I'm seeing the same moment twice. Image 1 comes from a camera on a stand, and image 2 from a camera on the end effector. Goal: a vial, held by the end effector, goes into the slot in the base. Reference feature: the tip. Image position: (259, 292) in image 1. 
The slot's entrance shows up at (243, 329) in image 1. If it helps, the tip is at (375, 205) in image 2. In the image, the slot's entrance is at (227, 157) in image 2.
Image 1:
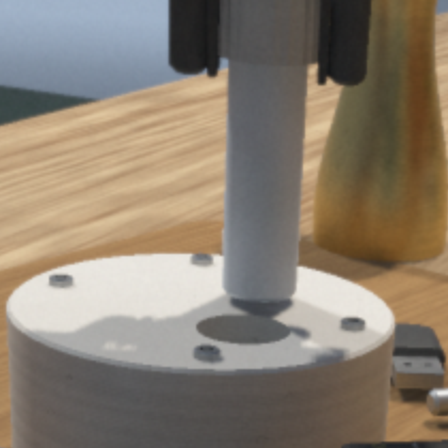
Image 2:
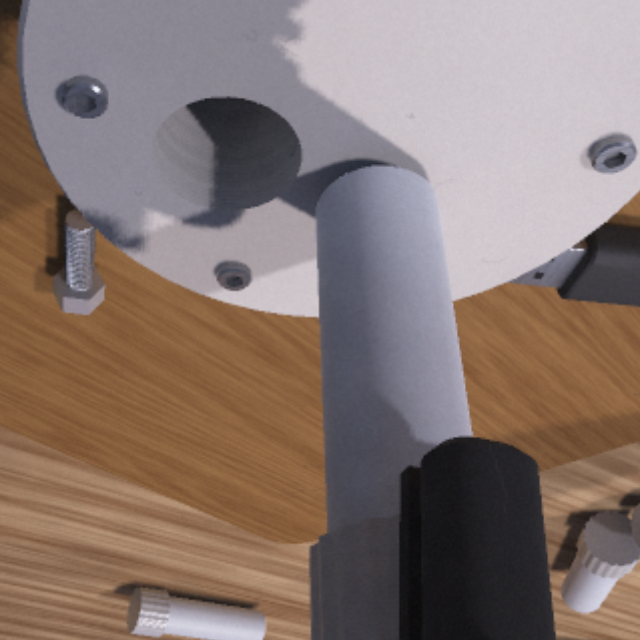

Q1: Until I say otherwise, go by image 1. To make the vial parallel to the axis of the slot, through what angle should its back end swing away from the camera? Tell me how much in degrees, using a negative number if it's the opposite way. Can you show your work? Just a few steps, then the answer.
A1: If it were straight, the vial would be seen about 73° from end-on
It's seen about 73° from end-on
Its back end leans 73 - 73 = 0°
So: 0
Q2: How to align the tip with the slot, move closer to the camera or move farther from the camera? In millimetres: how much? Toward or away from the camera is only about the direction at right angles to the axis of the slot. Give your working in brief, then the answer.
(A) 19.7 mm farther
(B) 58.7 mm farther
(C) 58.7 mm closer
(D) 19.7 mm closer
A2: Image 1: tip at (259, 292), slot at (243, 329)
Image 2: tip at (375, 205), slot at (227, 157)
Let g be the gap along the axis, d the offset away from image 1's camera, and s the offset to the right in image 1
s ≈ 2.9 mm
In image 1 it looks 7.6 mm out along the axis: 0.95 g + 0.31 d = 7.6
In image 2 it looks 19.2 mm across the axis (right is positive): 0.99 d - 0.12 s = 19.2
Solving: g = 1.6 mm, d = 19.7 mm
So: D
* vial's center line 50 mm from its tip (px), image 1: (269, 36)
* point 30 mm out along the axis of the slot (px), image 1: (248, 173)
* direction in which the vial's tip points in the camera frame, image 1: [-0.07, 0.89, 0.45]
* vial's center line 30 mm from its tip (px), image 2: (394, 409)
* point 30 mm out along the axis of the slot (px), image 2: (218, 362)
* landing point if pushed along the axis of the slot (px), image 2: (374, 196)
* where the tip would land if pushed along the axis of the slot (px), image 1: (258, 299)
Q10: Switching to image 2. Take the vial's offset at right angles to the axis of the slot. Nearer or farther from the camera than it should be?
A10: farther
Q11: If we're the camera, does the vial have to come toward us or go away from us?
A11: toward us
